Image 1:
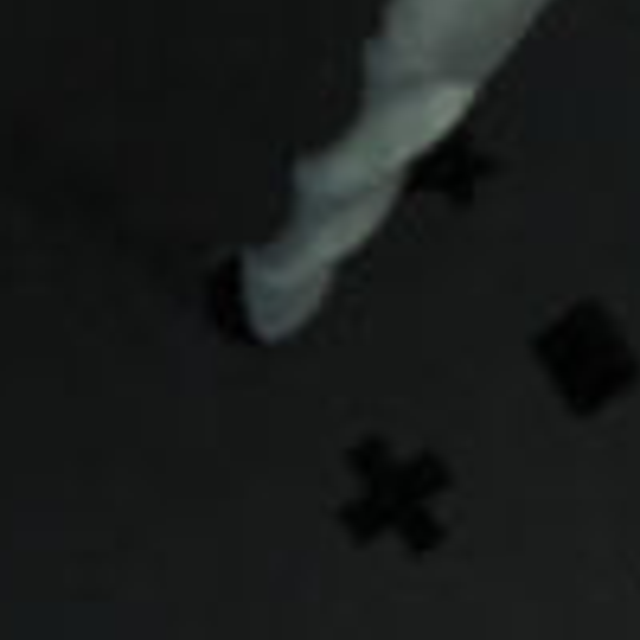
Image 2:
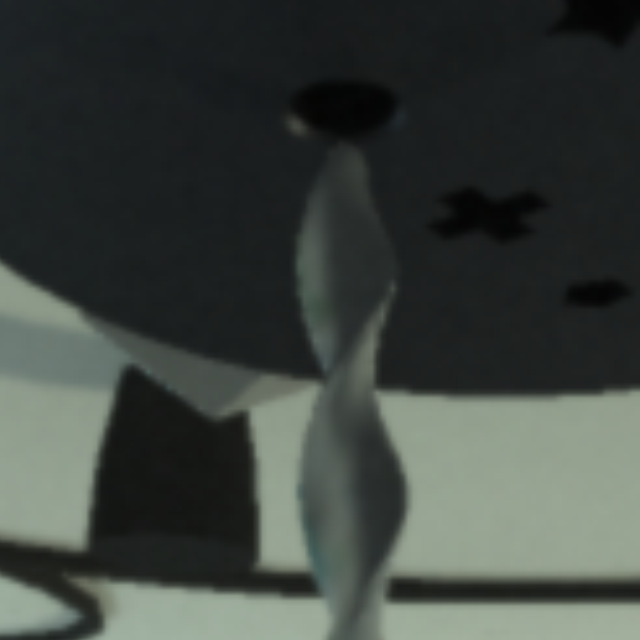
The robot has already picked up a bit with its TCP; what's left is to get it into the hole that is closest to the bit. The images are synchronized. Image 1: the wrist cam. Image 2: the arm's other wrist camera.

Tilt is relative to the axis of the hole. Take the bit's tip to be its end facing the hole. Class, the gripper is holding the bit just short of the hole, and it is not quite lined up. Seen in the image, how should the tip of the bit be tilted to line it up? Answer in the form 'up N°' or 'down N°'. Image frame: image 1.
up 9.2°
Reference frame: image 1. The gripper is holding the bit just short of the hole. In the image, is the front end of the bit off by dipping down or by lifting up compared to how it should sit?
down
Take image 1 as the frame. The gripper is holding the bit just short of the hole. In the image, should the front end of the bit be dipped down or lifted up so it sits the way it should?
up
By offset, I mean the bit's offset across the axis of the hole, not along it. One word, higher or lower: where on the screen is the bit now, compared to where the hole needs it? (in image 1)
lower
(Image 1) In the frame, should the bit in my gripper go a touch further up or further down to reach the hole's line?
up
